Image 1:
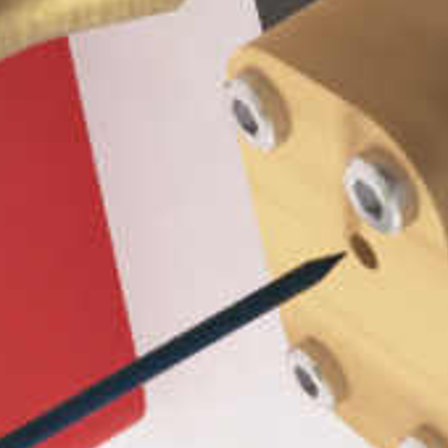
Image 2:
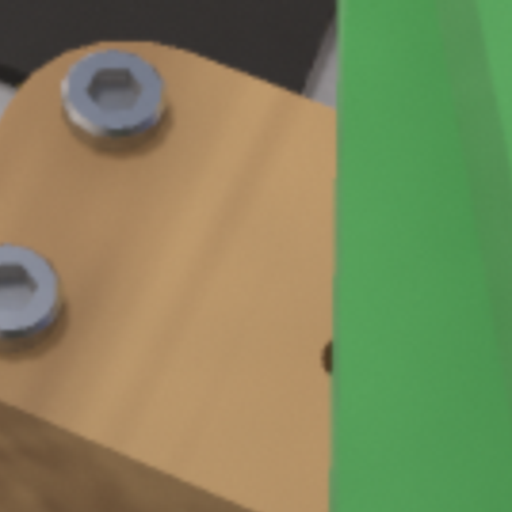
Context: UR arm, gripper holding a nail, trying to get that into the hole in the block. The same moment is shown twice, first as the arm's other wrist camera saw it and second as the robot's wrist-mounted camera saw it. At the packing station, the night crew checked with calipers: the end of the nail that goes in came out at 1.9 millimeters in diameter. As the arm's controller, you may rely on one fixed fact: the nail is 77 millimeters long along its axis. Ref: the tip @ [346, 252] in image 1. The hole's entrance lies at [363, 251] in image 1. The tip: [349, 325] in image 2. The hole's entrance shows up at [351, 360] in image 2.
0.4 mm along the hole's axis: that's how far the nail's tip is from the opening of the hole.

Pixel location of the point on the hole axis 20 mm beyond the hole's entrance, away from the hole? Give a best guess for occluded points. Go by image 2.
[391, 158]
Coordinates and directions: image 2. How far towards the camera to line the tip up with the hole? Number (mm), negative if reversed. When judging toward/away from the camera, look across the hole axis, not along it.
+2
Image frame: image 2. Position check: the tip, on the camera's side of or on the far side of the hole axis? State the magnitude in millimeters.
2 mm to the far side
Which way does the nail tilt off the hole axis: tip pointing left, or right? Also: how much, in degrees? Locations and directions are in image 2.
2° right
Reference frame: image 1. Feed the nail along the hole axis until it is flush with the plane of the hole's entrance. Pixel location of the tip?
[350, 250]
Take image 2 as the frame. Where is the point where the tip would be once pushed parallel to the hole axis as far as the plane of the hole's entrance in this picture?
[348, 328]
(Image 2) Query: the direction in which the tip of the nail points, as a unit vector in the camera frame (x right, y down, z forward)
[0.01, 0.74, 0.67]
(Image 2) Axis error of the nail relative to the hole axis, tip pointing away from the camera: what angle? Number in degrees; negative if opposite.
-6
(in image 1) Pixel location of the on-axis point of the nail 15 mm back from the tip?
[167, 356]
